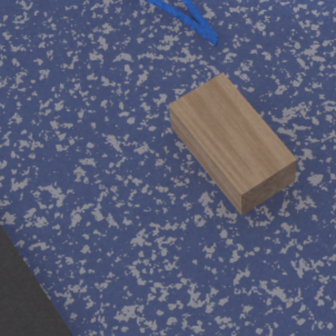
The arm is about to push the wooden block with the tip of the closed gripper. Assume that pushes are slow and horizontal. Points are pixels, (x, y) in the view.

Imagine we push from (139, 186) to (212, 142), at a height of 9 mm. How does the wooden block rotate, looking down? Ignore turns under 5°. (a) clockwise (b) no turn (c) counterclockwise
a

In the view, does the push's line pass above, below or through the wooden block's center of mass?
Above it

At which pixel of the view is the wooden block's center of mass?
(232, 143)

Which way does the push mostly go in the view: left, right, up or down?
right
